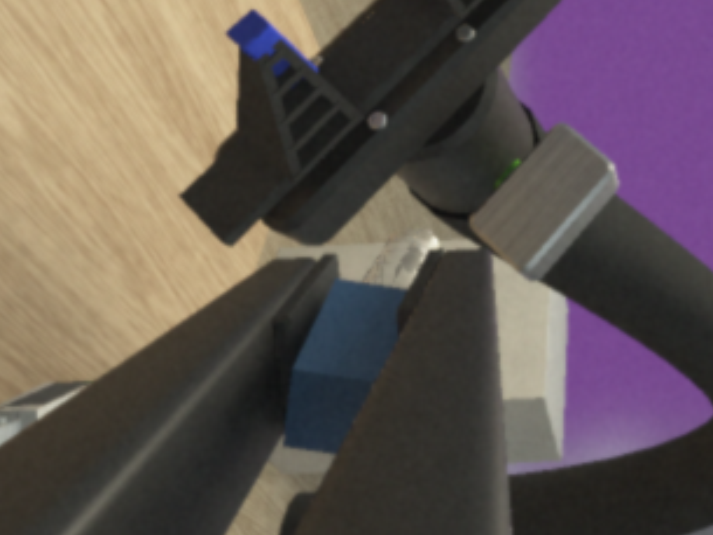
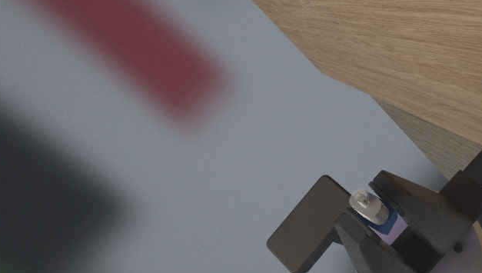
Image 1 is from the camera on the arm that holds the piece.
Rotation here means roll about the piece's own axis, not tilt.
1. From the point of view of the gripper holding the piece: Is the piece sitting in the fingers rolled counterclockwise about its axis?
no

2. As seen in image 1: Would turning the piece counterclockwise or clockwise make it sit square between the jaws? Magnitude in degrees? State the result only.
counterclockwise, 13°

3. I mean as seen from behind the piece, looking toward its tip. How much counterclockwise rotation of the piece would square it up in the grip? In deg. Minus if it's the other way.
13
